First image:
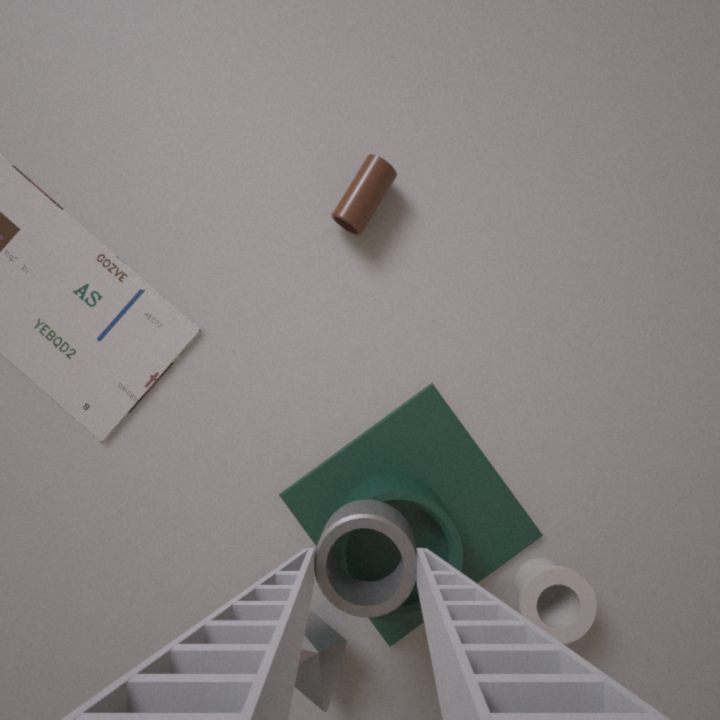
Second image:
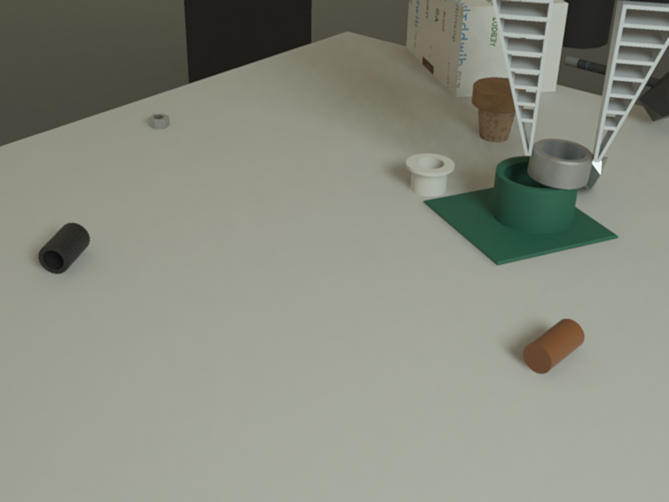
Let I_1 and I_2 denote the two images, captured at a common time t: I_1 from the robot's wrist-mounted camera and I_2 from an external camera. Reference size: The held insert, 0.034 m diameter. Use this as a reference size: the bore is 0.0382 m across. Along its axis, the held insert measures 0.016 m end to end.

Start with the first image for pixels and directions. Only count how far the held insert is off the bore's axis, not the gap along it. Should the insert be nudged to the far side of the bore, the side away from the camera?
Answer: Yes
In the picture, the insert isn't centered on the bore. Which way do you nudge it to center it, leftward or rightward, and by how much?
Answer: Rightward, 10.5 mm
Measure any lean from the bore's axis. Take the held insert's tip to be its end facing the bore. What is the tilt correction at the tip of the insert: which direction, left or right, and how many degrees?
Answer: Left, 4°
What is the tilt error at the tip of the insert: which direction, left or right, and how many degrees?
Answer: Right, 4°
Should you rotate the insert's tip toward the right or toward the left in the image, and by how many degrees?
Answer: Toward the left, 4°
